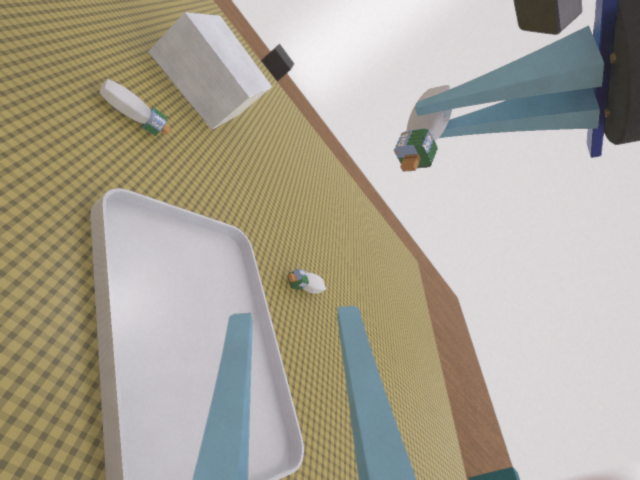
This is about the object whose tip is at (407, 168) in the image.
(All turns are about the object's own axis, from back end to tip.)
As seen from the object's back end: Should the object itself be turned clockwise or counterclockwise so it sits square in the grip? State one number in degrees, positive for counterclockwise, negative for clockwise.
6
